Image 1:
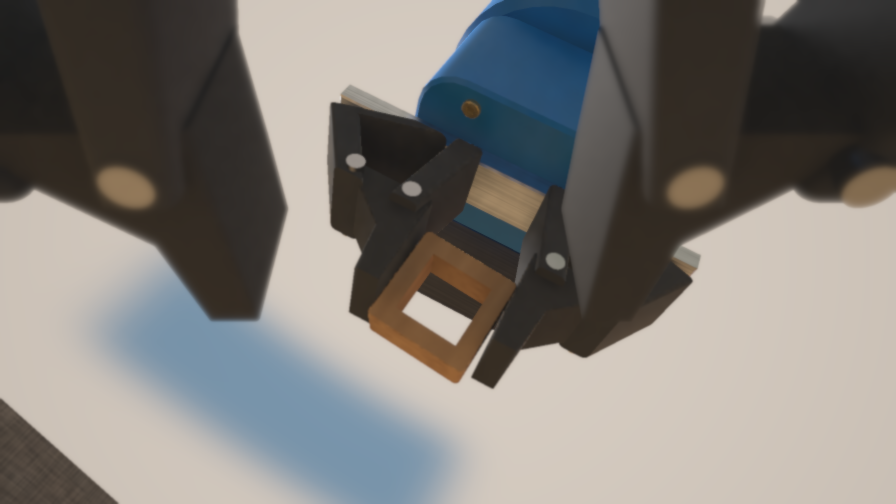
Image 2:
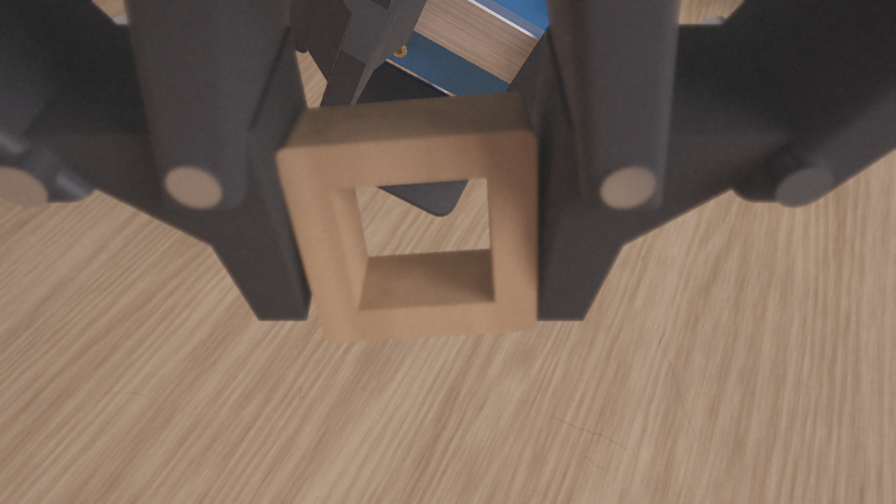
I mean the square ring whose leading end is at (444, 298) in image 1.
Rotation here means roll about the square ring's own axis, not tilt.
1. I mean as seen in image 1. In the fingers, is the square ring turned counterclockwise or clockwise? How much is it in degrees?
Clockwise, 5°

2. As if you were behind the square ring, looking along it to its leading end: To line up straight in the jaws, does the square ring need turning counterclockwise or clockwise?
Clockwise

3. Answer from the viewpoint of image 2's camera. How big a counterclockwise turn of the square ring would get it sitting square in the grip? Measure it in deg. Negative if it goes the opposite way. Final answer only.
-5

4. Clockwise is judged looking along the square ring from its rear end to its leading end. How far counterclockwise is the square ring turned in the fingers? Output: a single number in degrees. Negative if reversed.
5

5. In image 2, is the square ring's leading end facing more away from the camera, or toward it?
Away
